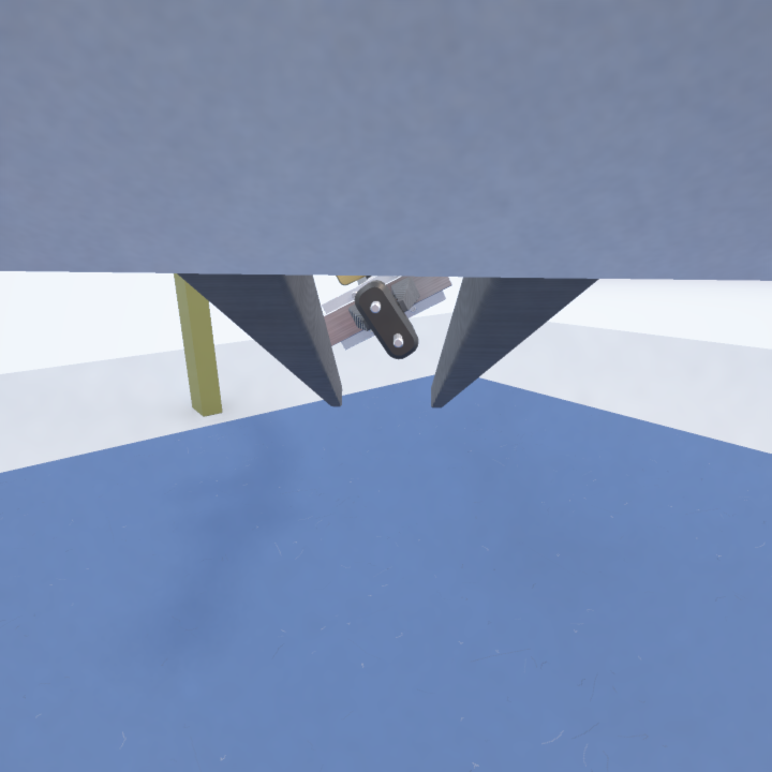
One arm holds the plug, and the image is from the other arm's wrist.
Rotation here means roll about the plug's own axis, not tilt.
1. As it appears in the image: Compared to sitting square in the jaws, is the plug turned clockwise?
no

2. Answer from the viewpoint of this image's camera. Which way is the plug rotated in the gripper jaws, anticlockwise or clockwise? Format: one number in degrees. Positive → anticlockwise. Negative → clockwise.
7

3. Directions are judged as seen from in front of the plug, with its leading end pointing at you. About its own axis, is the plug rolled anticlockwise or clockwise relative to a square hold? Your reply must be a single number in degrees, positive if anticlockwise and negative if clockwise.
7

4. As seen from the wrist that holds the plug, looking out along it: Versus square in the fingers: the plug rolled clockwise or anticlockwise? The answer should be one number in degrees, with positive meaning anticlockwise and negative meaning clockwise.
-7
